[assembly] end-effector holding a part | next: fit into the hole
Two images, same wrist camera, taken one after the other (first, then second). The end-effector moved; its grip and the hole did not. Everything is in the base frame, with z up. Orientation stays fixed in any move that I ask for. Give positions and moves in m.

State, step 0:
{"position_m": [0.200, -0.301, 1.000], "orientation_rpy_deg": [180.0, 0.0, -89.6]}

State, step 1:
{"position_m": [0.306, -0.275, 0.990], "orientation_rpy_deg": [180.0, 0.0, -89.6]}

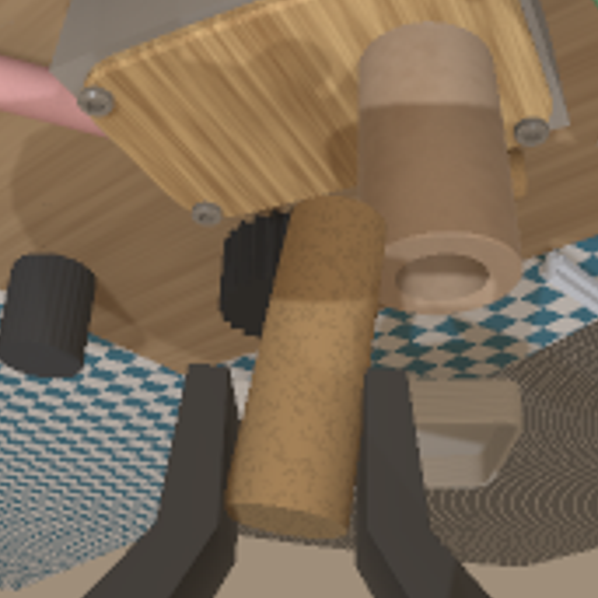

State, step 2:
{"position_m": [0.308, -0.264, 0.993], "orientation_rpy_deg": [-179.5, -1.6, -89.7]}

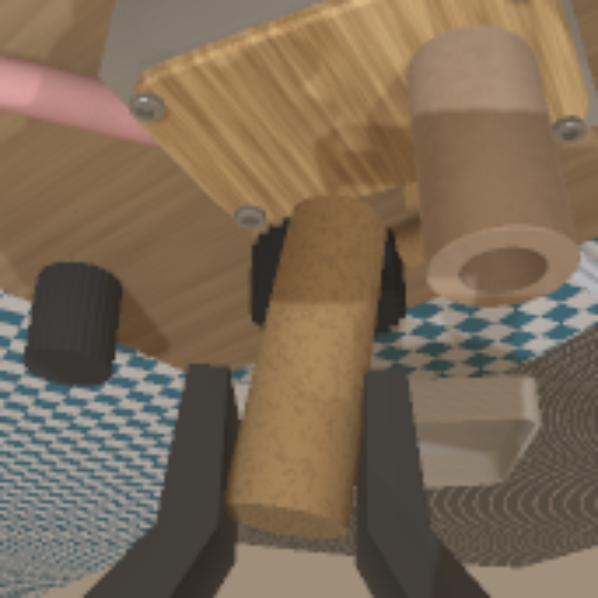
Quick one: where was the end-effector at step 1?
[0.306, -0.275, 0.990]
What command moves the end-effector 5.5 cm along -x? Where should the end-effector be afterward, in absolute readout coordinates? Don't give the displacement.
[0.253, -0.264, 0.993]
